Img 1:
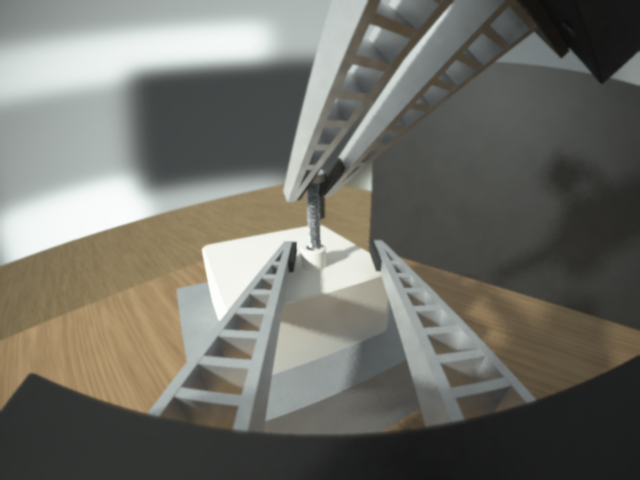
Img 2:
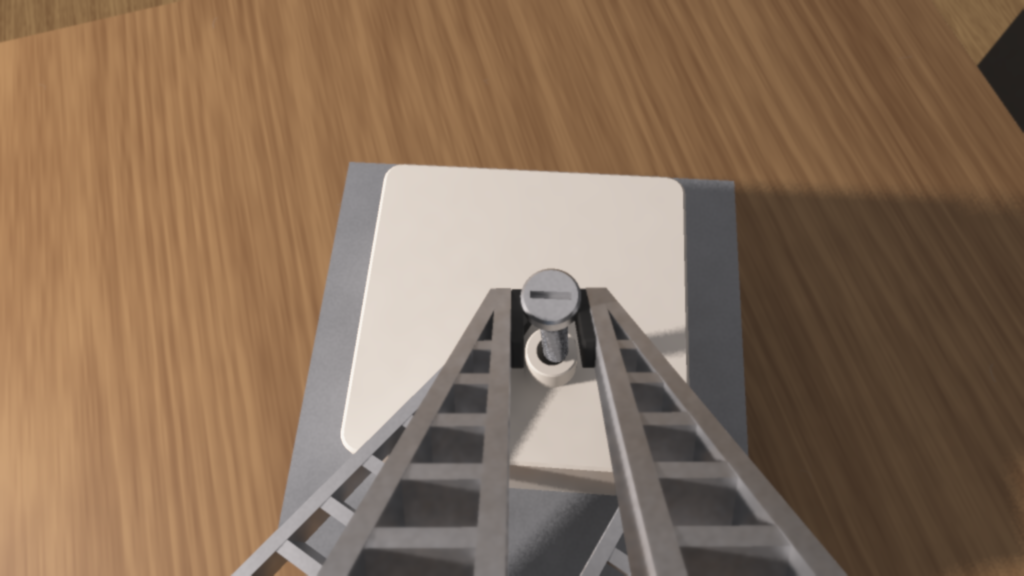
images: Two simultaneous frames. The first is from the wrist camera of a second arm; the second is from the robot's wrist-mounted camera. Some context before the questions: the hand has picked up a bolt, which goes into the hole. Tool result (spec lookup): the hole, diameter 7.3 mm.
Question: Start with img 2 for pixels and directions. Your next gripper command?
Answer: Swing the bolt's back end 3° to the right and 3° away from the viewer, pivoting on its tip. Move the bolt 1.0 mm to the left. Then slide it straight in.
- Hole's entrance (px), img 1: [313, 247]
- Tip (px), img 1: [315, 246]
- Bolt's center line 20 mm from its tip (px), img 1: [313, 207]
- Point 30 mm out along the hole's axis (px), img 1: [312, 186]
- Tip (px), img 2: [556, 350]
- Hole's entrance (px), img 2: [551, 350]
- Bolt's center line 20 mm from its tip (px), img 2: [553, 323]
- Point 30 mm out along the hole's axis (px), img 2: [554, 301]
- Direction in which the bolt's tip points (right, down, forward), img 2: [0.08, 0.36, 0.93]
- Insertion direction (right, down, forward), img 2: [0.03, 0.40, 0.92]
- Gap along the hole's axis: 0.3 mm
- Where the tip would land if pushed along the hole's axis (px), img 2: [556, 351]
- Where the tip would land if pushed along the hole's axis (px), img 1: [315, 247]
